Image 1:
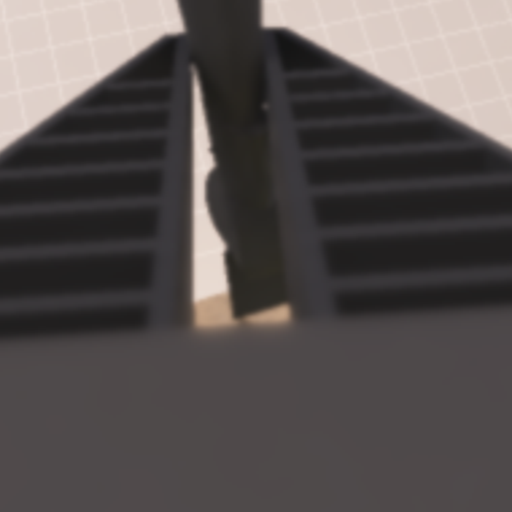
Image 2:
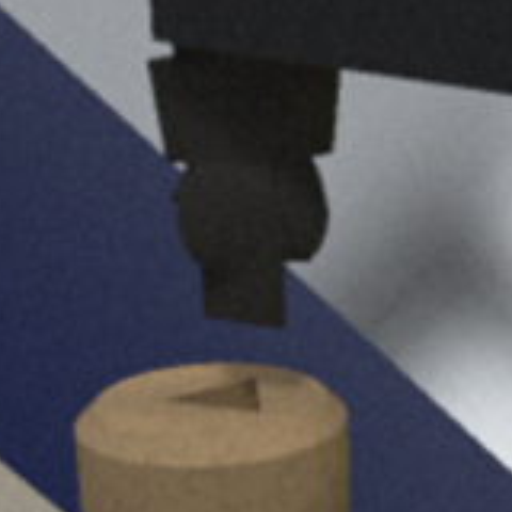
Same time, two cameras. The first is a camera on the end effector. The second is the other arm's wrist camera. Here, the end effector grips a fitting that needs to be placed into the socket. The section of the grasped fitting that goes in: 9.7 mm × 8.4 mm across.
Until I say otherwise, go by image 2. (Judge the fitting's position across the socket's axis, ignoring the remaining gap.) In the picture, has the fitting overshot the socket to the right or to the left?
It has overshot to the right.
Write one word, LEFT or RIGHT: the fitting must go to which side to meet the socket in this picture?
LEFT
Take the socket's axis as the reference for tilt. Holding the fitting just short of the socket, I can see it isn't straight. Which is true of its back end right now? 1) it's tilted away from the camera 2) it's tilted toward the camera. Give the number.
2
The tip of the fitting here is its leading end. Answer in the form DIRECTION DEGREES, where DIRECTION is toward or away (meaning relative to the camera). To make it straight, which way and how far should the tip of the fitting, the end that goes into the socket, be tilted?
toward 5
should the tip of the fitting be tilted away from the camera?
no
